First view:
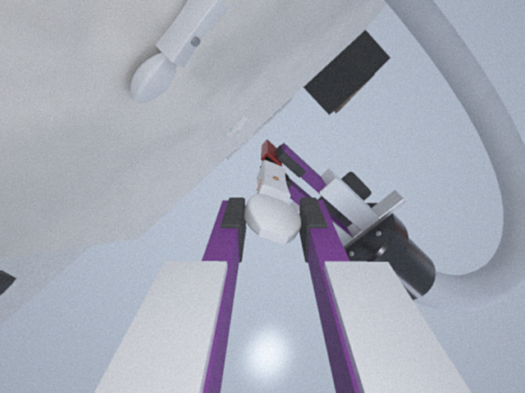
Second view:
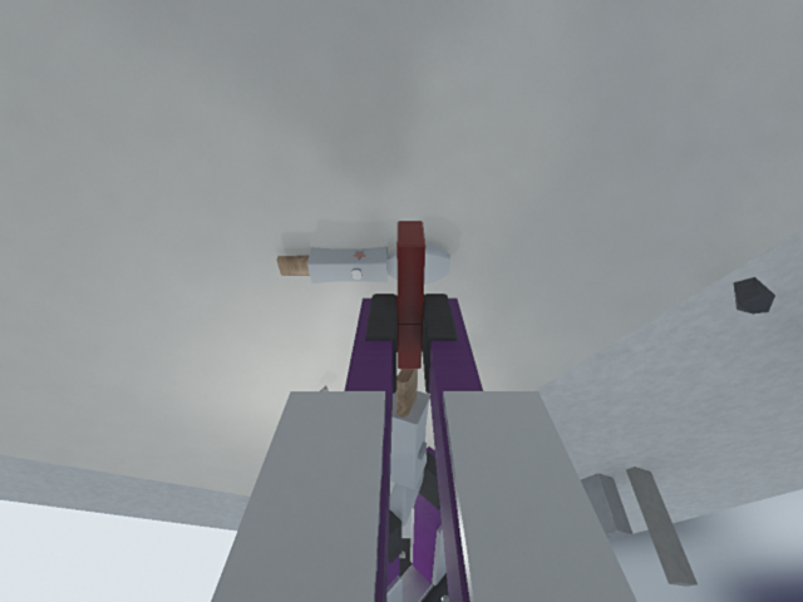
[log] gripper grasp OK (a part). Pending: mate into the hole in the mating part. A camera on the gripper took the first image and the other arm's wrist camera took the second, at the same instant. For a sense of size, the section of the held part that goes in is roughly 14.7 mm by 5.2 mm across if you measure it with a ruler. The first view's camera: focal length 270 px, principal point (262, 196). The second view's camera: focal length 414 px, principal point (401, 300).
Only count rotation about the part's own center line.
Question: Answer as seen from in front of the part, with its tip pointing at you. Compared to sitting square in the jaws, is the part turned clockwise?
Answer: no

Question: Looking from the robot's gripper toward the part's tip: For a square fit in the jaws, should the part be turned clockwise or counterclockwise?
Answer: counterclockwise
